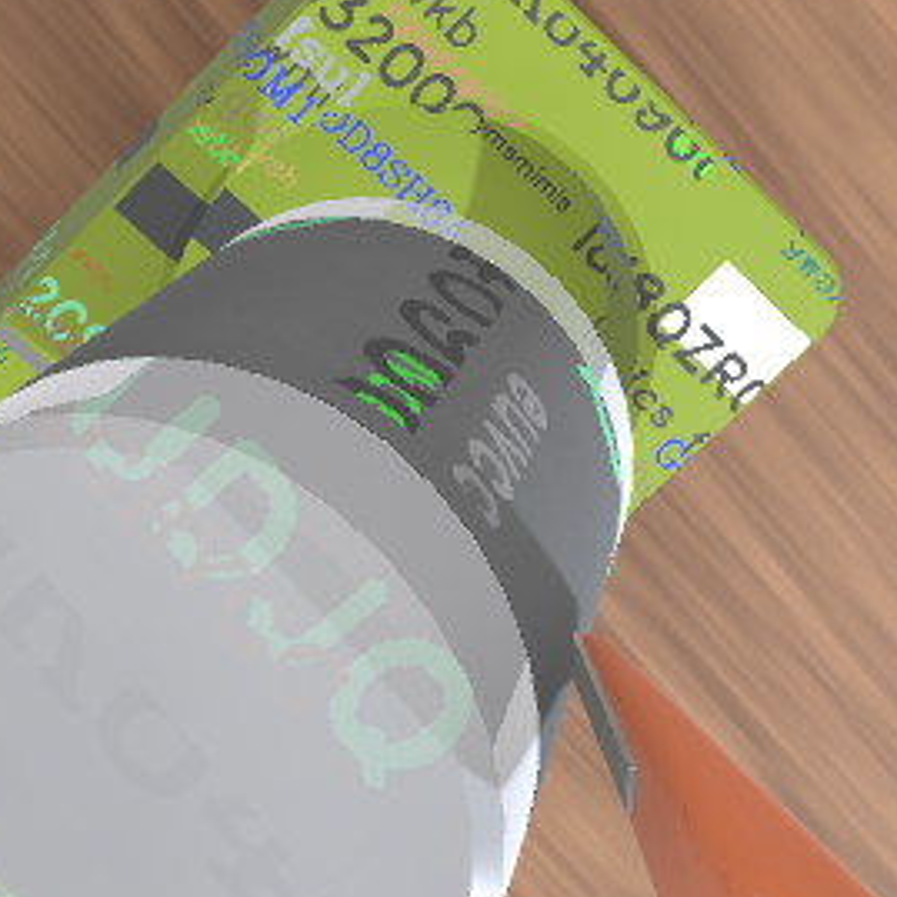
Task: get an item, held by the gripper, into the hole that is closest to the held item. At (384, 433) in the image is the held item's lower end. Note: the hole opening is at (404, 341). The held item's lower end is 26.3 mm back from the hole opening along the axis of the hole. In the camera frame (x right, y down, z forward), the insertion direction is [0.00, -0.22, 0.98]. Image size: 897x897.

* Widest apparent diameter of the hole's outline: 477 px
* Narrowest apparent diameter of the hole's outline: 448 px
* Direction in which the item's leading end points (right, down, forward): [0.35, -0.18, 0.92]
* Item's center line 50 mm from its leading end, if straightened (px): (439, 635)
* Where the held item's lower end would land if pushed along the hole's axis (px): (364, 360)

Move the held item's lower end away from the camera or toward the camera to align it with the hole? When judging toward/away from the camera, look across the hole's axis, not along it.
Toward

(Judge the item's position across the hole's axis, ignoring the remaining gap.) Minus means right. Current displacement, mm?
6 mm

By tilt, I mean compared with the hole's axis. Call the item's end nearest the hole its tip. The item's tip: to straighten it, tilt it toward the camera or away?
Toward, by 8°.

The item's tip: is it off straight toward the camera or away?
Away, by 8°.

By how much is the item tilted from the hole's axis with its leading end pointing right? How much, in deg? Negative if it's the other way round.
+19

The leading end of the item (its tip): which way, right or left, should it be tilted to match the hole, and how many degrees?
Left, 19°
